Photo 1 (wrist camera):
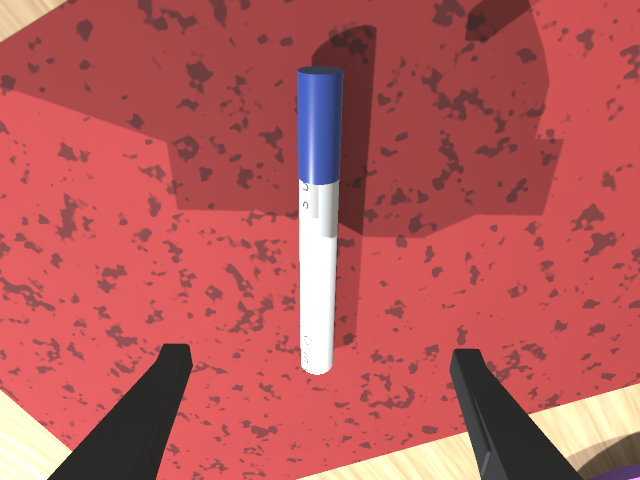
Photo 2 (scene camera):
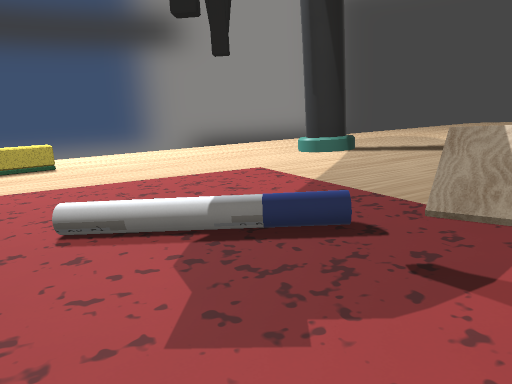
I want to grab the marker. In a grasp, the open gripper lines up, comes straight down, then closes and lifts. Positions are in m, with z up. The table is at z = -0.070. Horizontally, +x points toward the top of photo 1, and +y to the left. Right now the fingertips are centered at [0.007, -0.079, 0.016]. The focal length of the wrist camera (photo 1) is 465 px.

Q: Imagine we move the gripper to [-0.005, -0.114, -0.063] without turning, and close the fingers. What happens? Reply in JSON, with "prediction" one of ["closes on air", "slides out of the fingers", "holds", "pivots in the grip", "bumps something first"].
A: {"prediction": "bumps something first"}

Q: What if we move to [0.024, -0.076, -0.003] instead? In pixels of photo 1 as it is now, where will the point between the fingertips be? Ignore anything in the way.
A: [310, 266]

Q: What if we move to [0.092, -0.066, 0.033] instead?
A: [230, 18]

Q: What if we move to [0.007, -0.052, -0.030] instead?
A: [245, 263]
